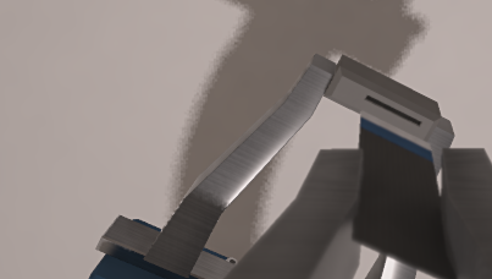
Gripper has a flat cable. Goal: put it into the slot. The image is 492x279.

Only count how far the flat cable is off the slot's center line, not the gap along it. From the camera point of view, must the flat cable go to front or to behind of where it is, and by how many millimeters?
To behind, 12.5 mm

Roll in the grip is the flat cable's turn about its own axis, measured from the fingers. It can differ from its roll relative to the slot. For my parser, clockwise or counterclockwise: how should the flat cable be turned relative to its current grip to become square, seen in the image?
counterclockwise
